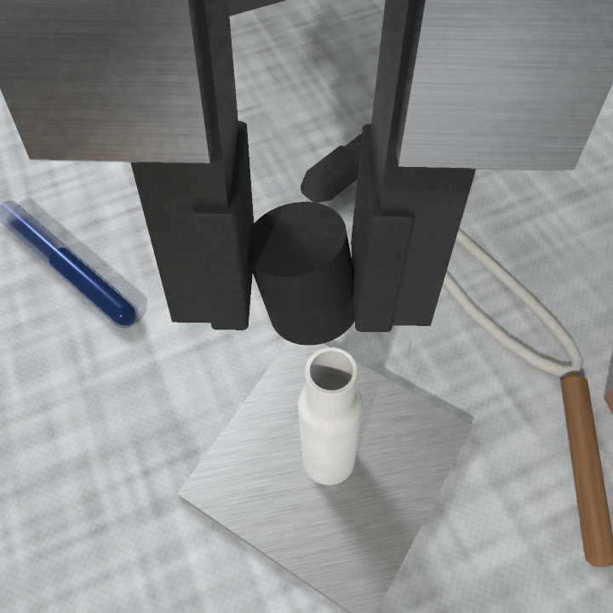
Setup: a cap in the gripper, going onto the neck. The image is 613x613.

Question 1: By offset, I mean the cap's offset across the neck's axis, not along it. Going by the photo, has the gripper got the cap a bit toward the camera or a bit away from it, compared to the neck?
A bit away from the camera, 5 mm.
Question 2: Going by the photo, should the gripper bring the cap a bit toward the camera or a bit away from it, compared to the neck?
A bit toward the camera, 5 mm.
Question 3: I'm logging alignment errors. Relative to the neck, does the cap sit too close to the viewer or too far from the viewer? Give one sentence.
It sits too far from the viewer.
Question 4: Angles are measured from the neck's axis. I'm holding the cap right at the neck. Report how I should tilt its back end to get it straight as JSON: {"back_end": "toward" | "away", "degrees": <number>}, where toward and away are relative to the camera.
{"back_end": "toward", "degrees": 7}
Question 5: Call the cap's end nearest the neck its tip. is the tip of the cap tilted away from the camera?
no
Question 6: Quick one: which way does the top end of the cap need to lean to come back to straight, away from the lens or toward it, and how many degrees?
Toward the lens, 7°
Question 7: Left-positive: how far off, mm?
4 mm
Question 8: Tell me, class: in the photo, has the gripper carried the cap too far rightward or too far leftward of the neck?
It has carried it too far leftward.
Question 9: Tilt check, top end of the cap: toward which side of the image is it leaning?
Left
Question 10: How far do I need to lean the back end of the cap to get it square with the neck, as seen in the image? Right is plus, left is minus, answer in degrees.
9°
